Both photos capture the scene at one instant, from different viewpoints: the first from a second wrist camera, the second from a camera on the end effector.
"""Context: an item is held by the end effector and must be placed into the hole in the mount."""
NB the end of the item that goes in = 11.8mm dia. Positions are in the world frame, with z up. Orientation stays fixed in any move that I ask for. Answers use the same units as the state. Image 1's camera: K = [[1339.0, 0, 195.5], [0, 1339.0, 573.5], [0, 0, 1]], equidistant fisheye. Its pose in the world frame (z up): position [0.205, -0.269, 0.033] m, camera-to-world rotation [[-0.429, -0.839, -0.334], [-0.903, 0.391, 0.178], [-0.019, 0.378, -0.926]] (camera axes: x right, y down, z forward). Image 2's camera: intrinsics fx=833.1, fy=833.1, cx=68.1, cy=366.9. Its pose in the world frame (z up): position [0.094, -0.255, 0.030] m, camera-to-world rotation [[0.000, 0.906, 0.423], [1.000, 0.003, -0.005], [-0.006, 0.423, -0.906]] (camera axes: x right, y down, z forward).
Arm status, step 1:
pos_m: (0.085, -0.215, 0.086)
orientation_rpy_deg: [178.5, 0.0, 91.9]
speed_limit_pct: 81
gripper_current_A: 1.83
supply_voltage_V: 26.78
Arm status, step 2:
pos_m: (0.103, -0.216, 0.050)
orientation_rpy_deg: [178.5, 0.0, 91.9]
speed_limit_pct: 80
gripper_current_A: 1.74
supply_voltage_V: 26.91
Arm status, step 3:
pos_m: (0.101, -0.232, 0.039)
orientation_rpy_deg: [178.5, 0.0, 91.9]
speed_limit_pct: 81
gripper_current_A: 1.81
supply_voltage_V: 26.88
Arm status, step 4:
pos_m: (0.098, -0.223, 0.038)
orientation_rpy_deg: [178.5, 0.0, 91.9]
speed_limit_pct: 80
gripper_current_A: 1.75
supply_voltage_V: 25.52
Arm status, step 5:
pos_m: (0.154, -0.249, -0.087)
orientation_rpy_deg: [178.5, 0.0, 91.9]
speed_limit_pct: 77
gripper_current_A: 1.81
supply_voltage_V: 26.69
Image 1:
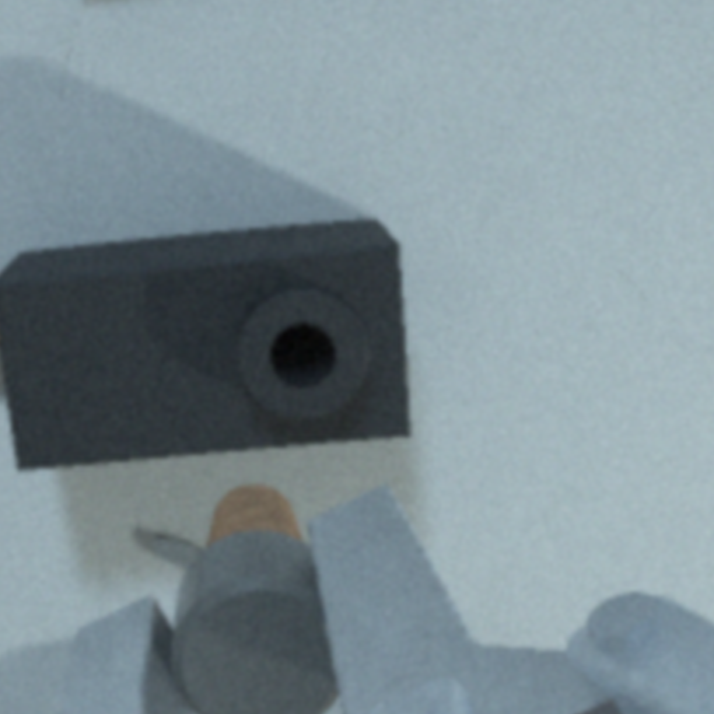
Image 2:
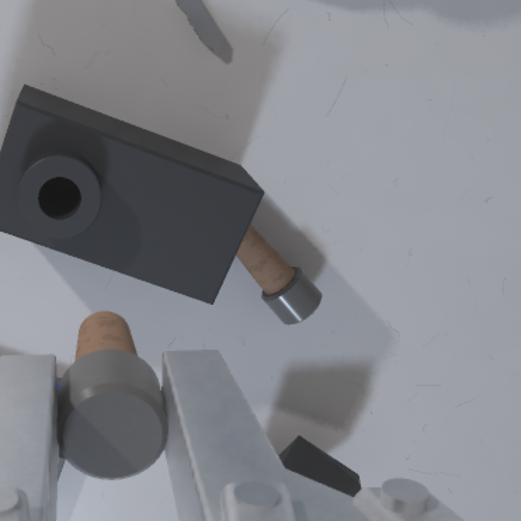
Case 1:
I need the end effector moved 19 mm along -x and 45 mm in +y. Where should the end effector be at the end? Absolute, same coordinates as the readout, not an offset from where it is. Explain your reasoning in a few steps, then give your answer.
Now at (0.154, -0.249, -0.087)
Move by (-0.019, 0.045, 0.000)
x: 0.154 - 0.019 = 0.135
y: -0.249 + 0.045 = -0.204
z: -0.087 + 0.000 = -0.087
Answer: (0.135, -0.204, -0.087)
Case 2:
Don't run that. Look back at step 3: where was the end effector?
(0.101, -0.232, 0.039)
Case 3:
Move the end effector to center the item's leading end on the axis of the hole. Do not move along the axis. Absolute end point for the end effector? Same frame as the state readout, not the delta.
(0.149, -0.259, -0.087)
